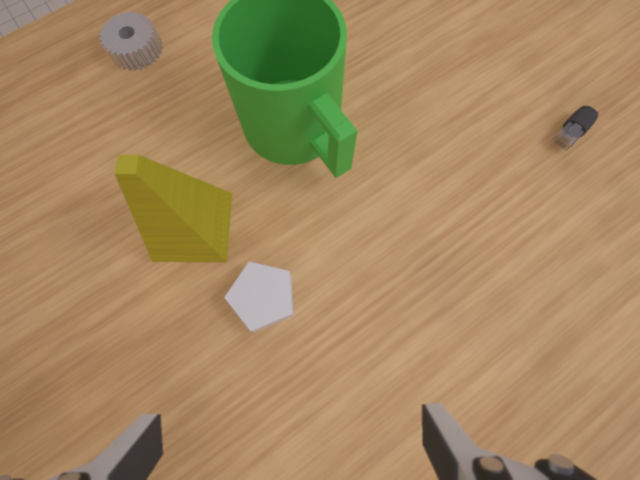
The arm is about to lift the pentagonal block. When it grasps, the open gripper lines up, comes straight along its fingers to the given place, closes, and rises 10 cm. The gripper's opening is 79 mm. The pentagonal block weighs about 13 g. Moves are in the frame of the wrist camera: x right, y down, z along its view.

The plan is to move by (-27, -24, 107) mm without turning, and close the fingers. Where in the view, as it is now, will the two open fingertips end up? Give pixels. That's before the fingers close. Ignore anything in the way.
(193, 298) and (325, 293)

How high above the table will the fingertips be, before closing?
8 mm

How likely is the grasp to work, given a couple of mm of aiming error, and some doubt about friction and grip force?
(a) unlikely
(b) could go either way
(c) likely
c
